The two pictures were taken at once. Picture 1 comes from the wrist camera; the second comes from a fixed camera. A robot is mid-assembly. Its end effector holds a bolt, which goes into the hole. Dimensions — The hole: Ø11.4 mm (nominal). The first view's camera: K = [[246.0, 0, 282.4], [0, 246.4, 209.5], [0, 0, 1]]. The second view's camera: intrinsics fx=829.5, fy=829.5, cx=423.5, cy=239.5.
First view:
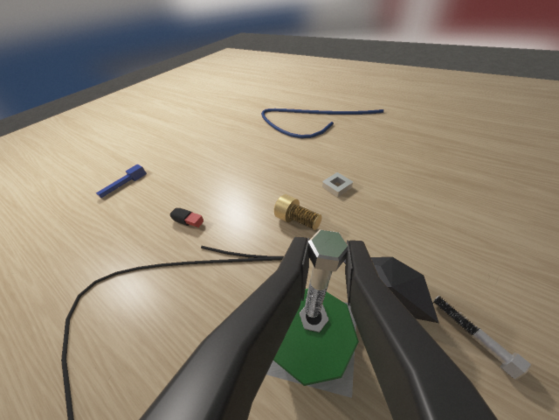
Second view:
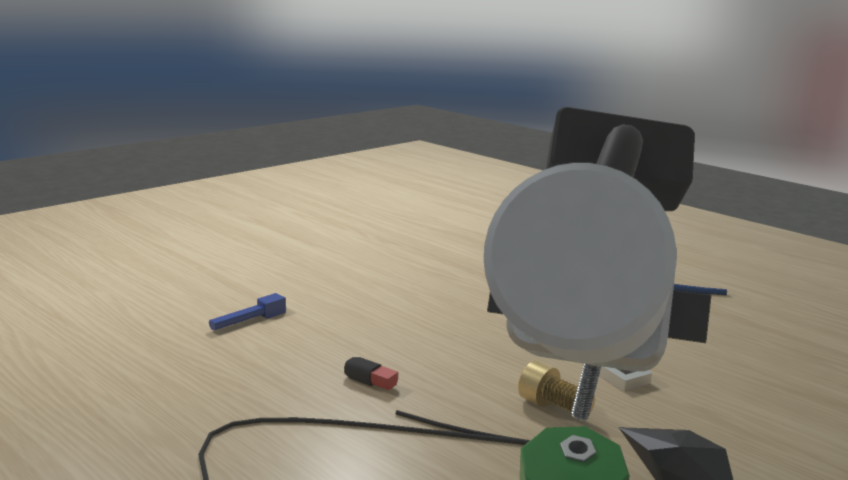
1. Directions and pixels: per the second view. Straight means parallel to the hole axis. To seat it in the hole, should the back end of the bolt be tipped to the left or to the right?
left

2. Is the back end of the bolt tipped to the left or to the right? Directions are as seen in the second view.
right

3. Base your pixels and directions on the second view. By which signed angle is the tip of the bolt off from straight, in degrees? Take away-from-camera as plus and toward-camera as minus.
-13°

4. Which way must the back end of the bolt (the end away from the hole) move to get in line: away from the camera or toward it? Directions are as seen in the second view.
Toward it

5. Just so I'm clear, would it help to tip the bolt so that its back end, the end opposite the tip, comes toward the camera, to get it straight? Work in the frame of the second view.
Yes
